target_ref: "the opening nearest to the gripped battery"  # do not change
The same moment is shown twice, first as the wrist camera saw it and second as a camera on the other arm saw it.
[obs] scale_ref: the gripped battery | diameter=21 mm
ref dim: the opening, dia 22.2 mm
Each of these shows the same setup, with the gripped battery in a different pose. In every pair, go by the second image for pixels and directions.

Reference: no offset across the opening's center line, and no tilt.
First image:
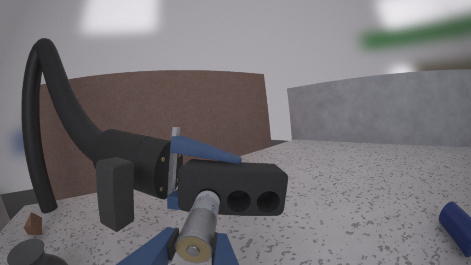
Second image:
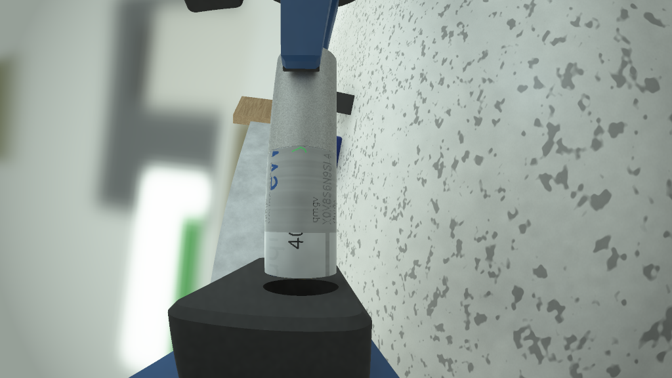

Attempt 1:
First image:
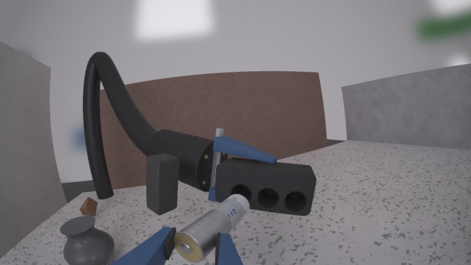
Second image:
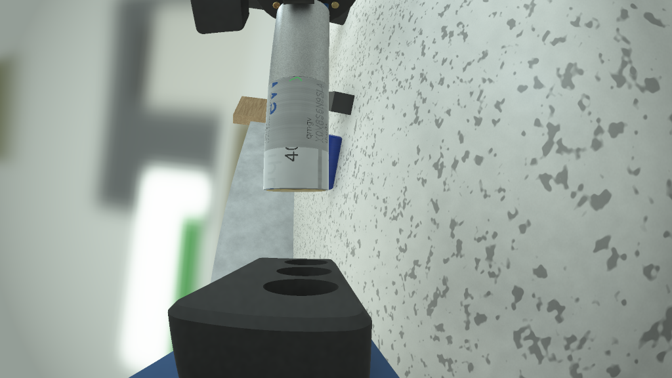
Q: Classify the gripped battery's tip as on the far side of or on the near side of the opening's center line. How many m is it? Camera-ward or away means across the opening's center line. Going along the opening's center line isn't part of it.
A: far side, 0.0062 m
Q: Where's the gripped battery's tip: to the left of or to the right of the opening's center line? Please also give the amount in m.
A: left, 0.0016 m
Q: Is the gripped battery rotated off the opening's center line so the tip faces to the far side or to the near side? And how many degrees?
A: far side, 6 deg
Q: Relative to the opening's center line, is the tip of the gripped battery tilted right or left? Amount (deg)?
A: right, 1 deg

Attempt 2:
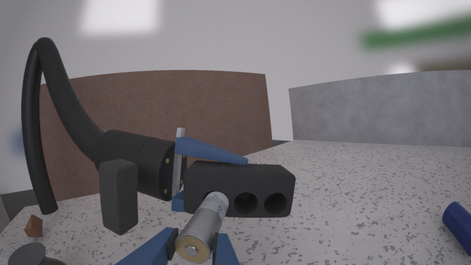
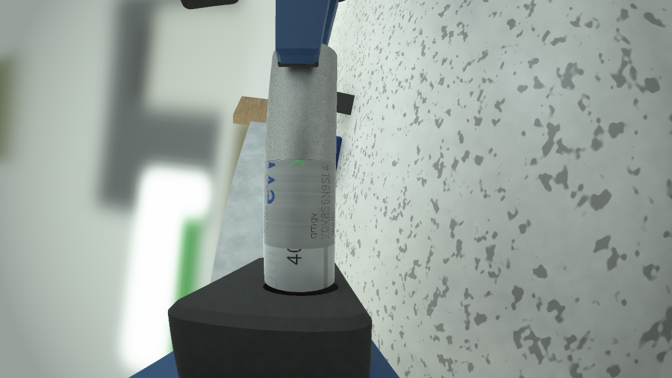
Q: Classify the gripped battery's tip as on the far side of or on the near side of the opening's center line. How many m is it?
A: far side, 0.0018 m
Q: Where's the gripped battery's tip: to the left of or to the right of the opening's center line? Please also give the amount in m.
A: left, 0.0003 m
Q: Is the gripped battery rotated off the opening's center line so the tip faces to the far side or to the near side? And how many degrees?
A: far side, 7 deg
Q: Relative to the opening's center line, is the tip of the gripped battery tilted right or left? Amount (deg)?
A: 0 deg

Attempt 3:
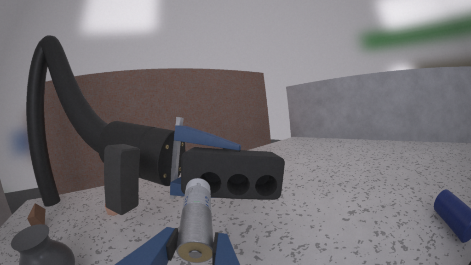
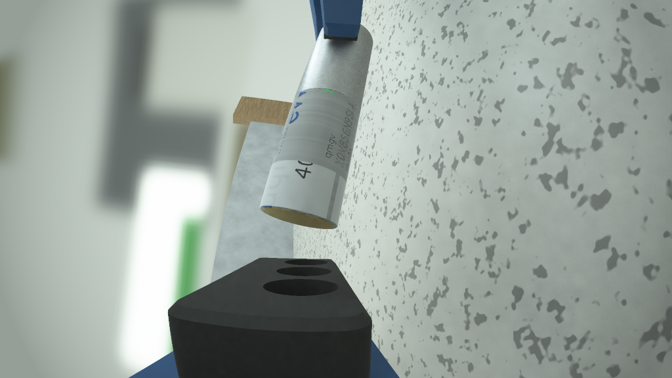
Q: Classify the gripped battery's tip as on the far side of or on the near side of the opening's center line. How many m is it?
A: near side, 0.0081 m
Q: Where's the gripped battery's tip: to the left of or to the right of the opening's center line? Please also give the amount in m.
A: left, 0.0008 m
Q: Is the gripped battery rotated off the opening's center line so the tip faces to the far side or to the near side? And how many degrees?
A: near side, 7 deg
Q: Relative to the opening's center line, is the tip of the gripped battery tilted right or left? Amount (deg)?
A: left, 12 deg
